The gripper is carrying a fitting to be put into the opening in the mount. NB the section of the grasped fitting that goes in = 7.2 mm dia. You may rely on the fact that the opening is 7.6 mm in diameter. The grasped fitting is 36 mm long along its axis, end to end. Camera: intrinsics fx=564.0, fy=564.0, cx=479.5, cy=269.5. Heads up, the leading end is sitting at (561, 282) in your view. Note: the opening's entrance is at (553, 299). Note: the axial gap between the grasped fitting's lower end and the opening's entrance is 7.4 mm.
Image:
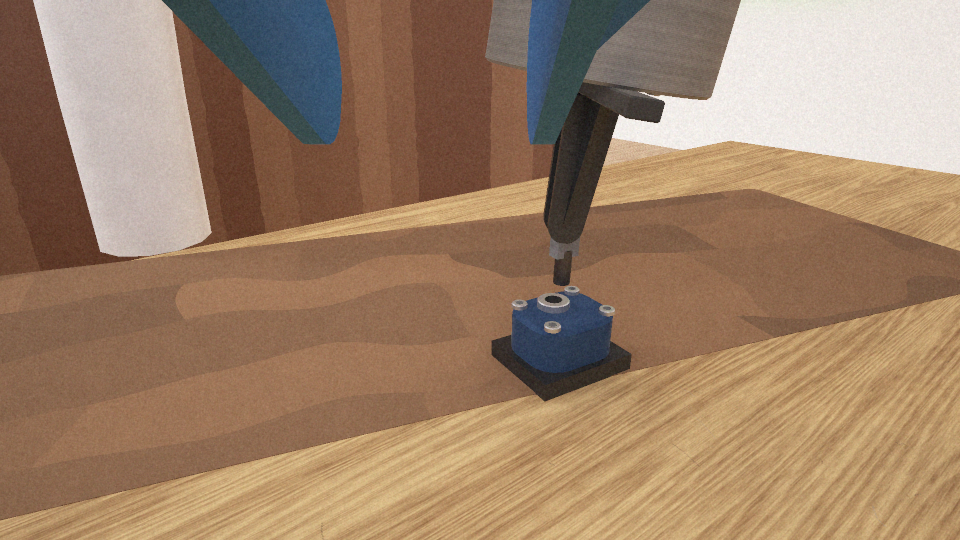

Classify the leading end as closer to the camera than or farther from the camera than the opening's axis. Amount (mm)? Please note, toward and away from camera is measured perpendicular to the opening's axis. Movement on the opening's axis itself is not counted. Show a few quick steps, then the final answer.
Leading end at (561, 282), opening at (553, 299)
Gap along the axis ≈ 7.4 mm
Pushed straight in, it lands at (560, 298)
Its miss has a component of 1.6 px farther from the camera
Scale that way ≈ 0.99 px/mm
Offset = 1.6 / 0.99 = 1.6 mm
Answer: 1.6 mm farther

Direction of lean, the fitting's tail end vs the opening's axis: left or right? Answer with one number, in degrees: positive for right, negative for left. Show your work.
Leading end at (561, 282)
10 mm back along its center line: (563, 260)
If it were straight, that would be at (562, 261)
The difference has a component of 0.6 px right
At about 2.4 px/mm, that's 0.6 / 2.4 = 0.2 mm
Its tail end leans asin(0.2 / 10) = 1° that way, so its leading end points left
Answer: 1

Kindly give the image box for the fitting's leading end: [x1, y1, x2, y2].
[552, 279, 569, 286]

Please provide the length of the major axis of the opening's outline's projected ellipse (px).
18

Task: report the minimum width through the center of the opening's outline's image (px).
8

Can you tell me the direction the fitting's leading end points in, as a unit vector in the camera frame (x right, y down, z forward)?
[-0.03, 0.93, 0.37]
